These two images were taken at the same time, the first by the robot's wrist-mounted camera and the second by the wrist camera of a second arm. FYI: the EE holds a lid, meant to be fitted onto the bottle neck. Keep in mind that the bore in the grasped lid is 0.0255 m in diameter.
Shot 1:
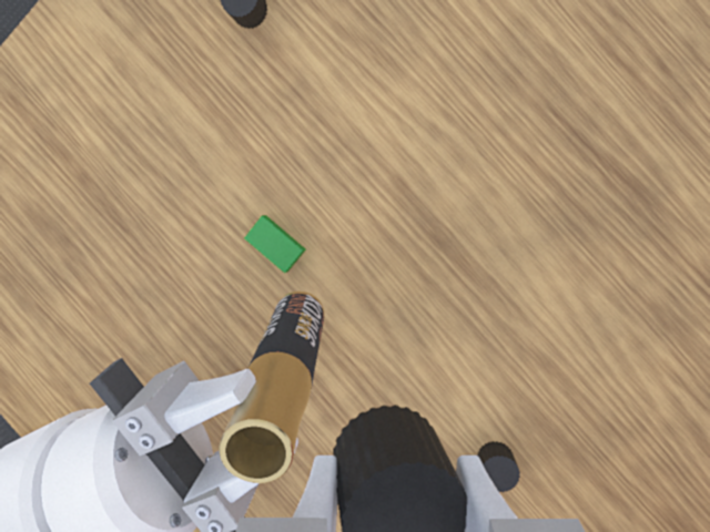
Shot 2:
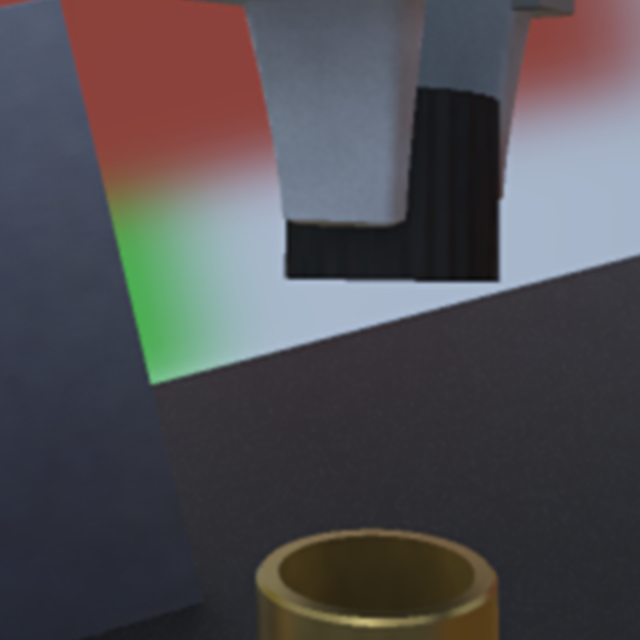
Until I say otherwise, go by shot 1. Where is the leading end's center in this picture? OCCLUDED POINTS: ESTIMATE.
(386, 453)
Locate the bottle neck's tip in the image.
(255, 452)
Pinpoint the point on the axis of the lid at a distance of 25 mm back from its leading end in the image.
(406, 519)
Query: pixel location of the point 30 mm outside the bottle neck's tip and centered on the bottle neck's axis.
(233, 522)
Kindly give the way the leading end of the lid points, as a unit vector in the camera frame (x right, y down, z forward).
[-0.12, -0.23, 0.97]
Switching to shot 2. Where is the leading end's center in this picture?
(390, 281)
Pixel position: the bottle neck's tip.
(375, 570)
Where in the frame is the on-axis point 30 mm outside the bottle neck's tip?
(372, 286)
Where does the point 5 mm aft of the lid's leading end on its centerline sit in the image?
(391, 245)
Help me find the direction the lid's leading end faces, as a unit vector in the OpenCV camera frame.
[-0.02, 1.00, -0.06]
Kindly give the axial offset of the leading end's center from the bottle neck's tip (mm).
23.9 mm
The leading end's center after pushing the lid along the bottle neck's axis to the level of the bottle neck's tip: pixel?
(392, 447)
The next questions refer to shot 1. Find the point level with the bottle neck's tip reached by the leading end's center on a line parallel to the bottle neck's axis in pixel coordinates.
(382, 406)
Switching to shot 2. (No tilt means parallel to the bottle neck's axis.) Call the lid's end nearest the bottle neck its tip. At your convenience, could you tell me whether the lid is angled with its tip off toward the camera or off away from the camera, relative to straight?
Toward
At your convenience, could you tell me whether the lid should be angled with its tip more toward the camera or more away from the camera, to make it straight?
Away
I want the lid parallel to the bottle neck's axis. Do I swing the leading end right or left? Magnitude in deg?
Right, 1 deg
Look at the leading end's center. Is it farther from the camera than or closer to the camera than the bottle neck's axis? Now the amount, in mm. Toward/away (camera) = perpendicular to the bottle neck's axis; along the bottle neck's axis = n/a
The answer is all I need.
Farther, 45.8 mm
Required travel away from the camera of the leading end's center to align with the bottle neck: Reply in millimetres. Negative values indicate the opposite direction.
-45.8
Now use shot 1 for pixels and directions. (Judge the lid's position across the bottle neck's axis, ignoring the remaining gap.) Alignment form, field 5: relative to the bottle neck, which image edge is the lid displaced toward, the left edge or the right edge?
Right edge
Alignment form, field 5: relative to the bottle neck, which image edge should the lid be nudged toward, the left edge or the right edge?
Left edge
